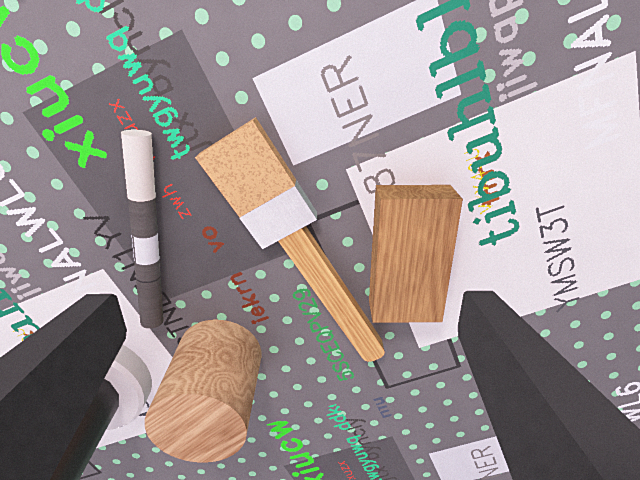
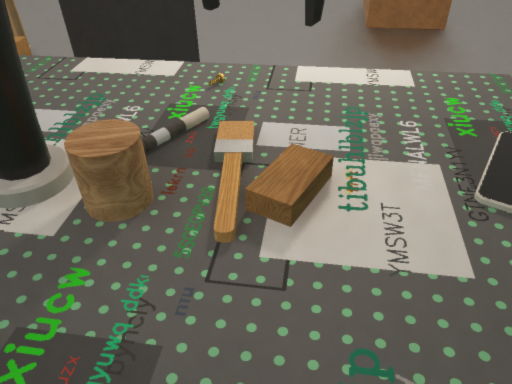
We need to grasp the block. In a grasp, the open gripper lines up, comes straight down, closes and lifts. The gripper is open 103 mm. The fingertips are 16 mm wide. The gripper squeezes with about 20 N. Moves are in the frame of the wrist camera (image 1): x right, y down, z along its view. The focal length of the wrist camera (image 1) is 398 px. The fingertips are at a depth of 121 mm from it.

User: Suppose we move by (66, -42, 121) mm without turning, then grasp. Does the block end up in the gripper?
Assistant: Yes.

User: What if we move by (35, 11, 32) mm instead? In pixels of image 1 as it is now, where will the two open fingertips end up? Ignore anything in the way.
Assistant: (254, 325) and (522, 323)

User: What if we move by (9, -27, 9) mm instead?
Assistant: (164, 226) and (479, 223)
